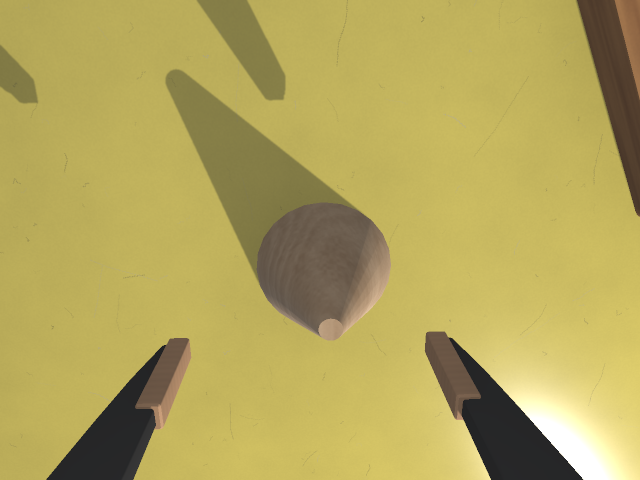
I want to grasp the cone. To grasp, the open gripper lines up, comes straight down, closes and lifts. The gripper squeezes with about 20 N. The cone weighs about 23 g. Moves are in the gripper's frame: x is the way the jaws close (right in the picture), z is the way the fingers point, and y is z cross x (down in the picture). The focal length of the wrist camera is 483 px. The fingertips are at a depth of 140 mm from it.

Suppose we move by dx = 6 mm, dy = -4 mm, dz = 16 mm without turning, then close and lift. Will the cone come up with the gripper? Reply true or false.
true
